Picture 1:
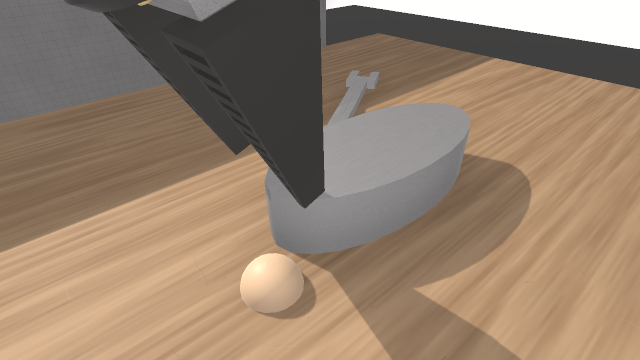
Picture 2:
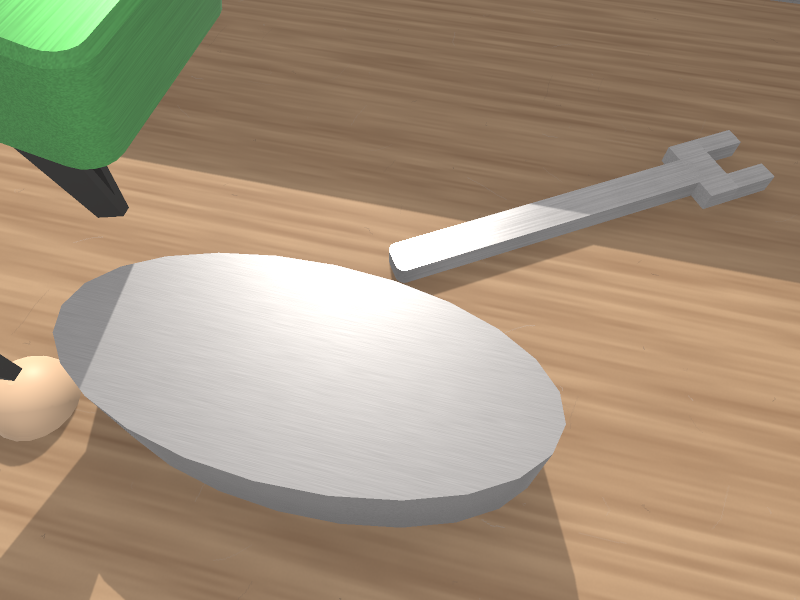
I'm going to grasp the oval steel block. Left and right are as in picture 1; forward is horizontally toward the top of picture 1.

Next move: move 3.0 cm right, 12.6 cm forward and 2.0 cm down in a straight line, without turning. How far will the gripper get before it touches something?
About 5.7 cm
